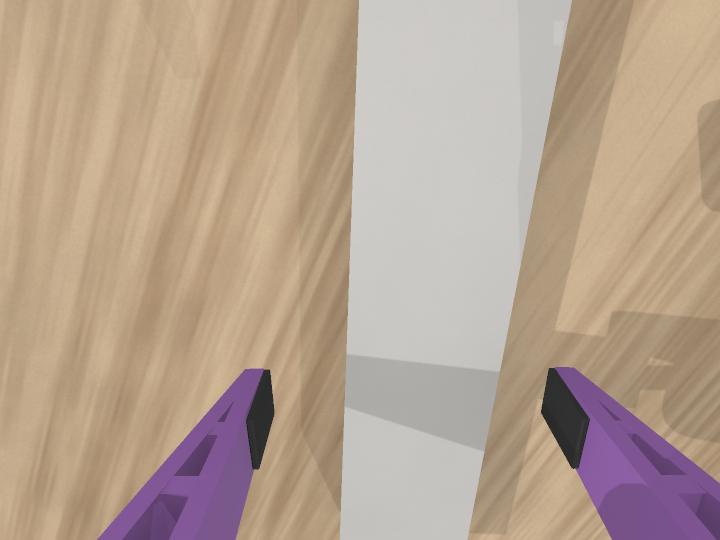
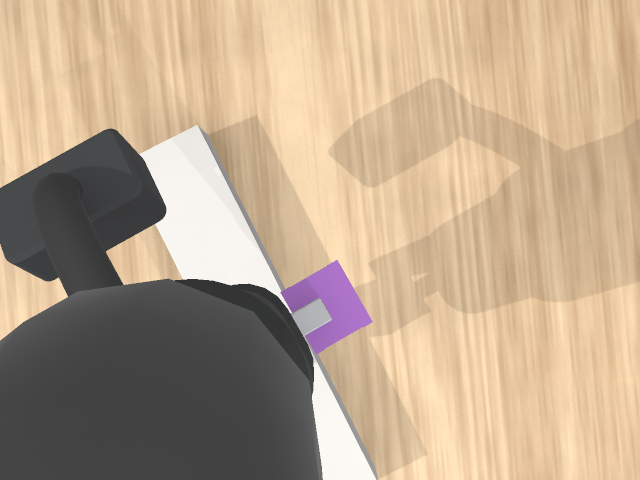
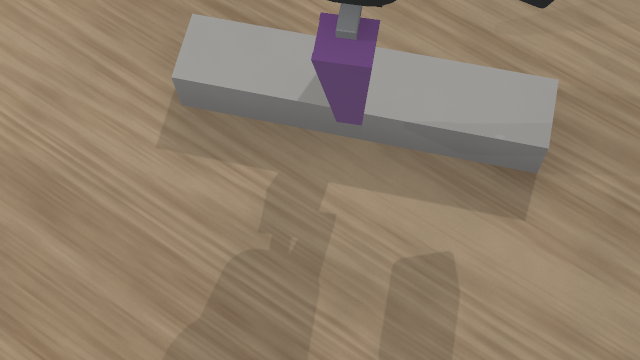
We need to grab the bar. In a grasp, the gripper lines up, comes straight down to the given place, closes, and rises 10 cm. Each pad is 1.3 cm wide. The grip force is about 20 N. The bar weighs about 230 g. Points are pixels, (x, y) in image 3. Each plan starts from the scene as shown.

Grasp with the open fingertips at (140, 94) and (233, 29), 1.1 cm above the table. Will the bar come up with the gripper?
No

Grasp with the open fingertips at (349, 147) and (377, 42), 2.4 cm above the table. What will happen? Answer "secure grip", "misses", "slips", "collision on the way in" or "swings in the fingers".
secure grip

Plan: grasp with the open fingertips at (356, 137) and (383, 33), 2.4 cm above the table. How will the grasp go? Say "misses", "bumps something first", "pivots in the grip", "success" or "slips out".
success
